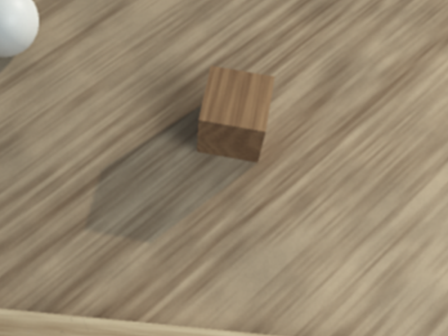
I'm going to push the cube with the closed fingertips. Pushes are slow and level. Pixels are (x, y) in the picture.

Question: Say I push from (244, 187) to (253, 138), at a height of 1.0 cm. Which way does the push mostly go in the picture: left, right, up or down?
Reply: up

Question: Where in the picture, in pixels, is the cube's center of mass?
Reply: (234, 115)

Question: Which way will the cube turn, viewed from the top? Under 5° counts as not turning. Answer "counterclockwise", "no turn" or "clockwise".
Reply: counterclockwise
